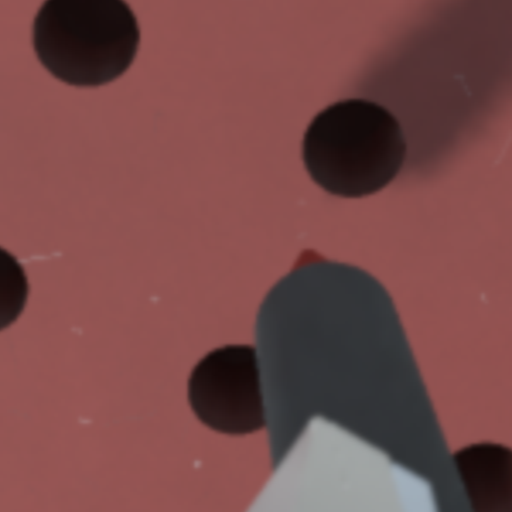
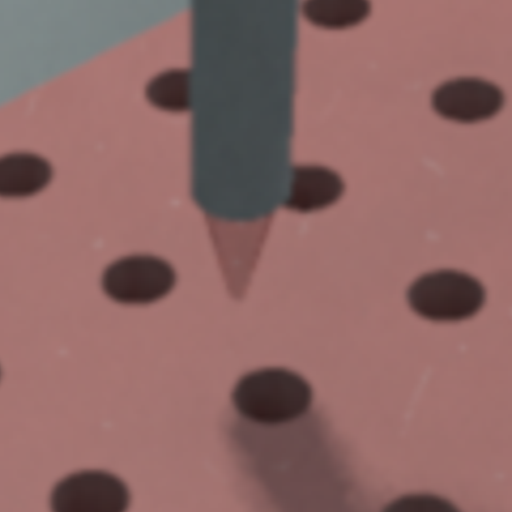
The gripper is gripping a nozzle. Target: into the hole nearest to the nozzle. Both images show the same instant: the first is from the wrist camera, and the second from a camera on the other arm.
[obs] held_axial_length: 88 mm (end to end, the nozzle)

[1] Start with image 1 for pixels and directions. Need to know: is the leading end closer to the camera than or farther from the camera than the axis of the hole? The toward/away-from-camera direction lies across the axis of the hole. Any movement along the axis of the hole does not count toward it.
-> Farther
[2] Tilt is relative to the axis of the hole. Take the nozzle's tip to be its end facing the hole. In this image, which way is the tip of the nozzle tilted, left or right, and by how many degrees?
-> Left, 2 degrees
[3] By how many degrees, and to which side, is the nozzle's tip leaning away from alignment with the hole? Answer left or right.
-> 2 degrees, left
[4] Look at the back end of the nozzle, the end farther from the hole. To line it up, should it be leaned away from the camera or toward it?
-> Away
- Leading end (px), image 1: (308, 258)
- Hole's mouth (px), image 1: (353, 148)
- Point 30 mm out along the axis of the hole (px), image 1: (386, 280)
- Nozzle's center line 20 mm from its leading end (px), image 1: (331, 349)
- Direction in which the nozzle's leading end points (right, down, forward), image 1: [-0.08, -0.22, 0.97]
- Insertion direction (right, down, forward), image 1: [-0.05, -0.27, 0.96]
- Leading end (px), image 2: (237, 295)
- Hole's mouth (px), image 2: (272, 395)
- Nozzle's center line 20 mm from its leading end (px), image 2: (240, 161)
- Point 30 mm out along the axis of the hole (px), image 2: (272, 189)
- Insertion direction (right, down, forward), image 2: [0.13, 0.62, 0.77]
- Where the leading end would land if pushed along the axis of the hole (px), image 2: (237, 352)
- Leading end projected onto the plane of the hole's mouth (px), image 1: (303, 220)
